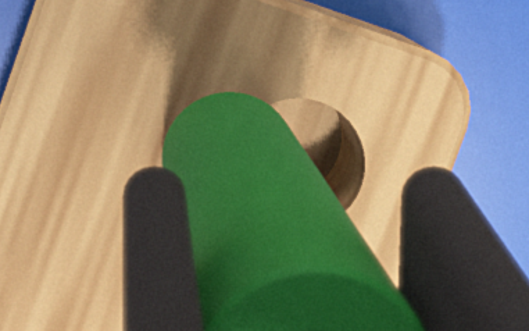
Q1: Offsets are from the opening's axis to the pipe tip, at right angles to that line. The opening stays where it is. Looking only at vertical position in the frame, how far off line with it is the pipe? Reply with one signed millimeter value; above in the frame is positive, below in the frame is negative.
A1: +1 mm

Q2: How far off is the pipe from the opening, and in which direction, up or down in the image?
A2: 1 mm up

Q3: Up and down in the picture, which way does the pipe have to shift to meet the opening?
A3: Down

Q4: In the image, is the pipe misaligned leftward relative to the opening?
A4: Yes

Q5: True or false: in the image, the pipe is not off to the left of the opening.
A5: False

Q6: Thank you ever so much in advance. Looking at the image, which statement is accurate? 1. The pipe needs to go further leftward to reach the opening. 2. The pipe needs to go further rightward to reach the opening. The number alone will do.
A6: 2
